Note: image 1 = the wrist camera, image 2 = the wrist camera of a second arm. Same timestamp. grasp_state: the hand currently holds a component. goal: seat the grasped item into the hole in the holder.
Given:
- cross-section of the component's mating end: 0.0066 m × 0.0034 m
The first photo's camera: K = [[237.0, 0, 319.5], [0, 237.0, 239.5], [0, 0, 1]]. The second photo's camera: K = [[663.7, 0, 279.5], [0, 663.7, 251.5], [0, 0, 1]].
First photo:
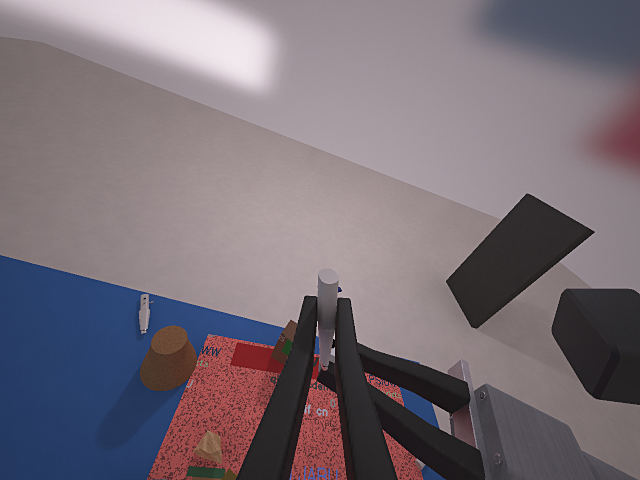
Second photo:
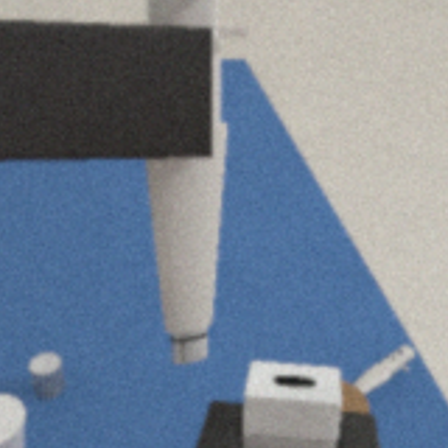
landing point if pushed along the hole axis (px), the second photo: (188, 372)
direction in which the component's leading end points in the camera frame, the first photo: [-0.02, 0.85, 0.52]
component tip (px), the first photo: (324, 365)

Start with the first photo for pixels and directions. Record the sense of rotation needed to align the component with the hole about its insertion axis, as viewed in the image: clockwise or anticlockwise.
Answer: clockwise

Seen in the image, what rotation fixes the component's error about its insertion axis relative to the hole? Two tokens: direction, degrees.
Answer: clockwise 40
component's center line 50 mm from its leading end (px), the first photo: (326, 305)

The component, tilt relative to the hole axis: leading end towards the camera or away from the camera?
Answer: away

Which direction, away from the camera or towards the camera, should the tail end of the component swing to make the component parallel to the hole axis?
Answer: away

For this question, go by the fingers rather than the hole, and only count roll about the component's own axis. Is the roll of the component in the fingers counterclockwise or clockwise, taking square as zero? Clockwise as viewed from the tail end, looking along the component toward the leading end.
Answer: counterclockwise
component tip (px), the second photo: (189, 358)
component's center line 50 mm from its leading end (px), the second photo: (184, 50)
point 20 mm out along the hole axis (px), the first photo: (334, 322)
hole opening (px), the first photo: (332, 343)

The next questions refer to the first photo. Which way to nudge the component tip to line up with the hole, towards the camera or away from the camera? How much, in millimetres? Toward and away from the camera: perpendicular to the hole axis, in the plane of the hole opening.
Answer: away, 17.7 mm

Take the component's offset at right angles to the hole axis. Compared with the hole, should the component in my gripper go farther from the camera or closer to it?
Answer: It should go farther from the camera.
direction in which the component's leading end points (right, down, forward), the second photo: [-0.02, 0.96, 0.27]

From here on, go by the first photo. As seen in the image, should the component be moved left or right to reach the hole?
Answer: Right

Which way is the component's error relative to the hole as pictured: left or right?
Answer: Left
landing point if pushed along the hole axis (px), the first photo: (323, 368)
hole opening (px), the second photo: (294, 381)
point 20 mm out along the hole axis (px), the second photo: (302, 270)
